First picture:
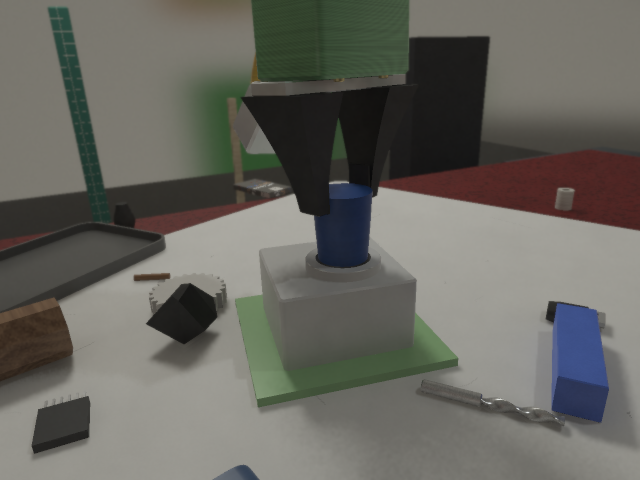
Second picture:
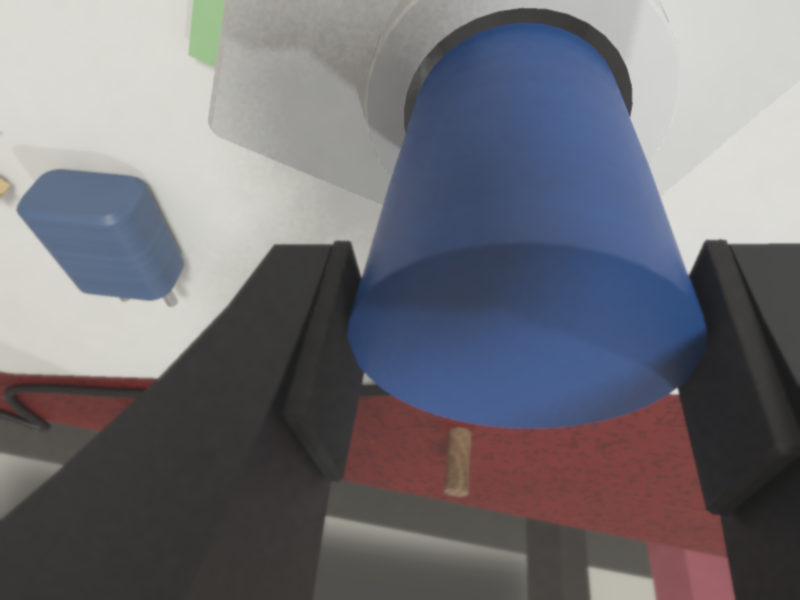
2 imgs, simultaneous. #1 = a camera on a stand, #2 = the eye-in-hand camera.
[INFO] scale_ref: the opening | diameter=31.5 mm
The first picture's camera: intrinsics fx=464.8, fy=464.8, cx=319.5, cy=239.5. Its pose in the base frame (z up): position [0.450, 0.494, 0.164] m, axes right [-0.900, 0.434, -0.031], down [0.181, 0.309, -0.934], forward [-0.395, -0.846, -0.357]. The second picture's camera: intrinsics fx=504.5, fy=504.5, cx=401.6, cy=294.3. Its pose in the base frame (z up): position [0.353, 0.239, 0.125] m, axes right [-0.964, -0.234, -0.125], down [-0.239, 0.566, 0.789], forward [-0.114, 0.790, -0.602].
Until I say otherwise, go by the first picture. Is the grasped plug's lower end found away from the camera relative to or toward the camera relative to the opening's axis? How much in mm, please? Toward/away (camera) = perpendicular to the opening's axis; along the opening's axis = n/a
0.0 mm
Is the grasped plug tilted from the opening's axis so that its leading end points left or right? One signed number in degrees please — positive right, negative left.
0
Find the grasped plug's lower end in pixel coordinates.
(342, 256)
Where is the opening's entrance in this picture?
(343, 256)
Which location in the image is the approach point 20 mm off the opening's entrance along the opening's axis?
(342, 223)
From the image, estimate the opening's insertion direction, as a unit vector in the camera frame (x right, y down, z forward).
[0.03, 0.93, 0.36]
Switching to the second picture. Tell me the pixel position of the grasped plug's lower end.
(512, 125)
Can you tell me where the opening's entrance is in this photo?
(512, 124)
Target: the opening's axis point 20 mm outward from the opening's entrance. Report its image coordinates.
(514, 223)
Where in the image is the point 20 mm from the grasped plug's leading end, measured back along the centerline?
(513, 224)
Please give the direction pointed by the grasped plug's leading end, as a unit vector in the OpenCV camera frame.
[0.13, -0.79, 0.60]
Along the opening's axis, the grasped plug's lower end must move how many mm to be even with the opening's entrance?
0.2 mm
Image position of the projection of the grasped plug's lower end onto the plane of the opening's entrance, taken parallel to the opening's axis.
(512, 124)
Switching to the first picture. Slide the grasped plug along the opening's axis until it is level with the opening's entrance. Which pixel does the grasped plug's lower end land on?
(342, 256)
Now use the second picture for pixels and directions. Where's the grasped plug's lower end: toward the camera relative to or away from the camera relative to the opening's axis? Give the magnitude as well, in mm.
0.0 mm
